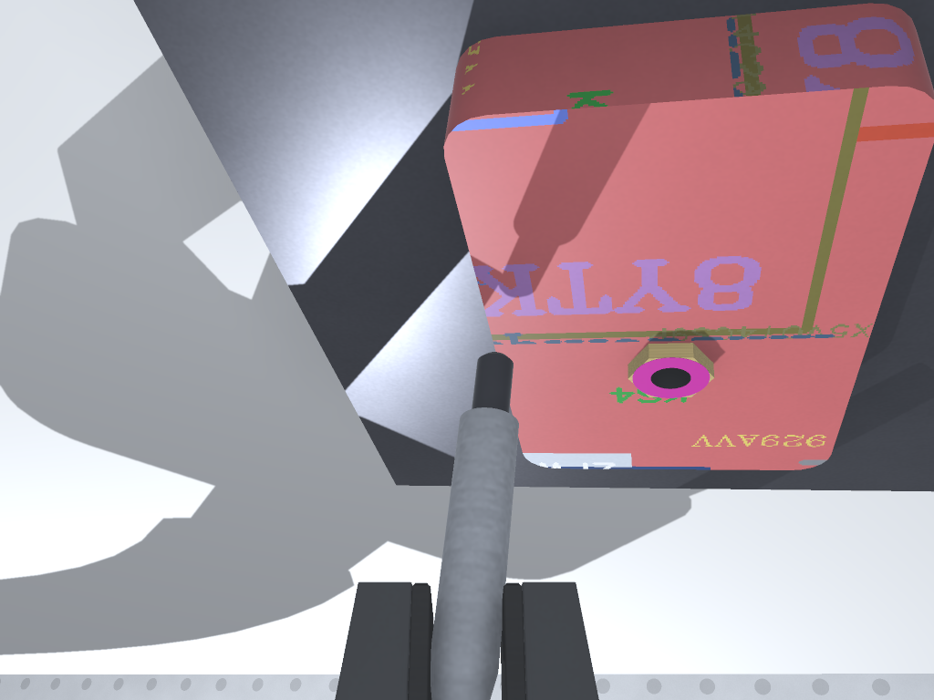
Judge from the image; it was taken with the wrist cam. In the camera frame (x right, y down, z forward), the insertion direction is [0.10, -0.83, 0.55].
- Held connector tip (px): [495, 358]
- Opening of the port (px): [670, 378]
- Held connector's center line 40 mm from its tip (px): [468, 622]
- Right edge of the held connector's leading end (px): [508, 359]
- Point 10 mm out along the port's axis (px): [672, 433]
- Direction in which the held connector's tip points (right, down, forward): [0.10, -0.83, 0.55]
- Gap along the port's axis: 4 mm
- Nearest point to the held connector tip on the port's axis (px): [671, 400]
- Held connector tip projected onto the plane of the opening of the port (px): [497, 336]
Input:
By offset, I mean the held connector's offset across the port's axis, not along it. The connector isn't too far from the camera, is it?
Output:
No, it isn't.
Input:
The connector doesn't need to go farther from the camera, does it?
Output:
Yes, it does.
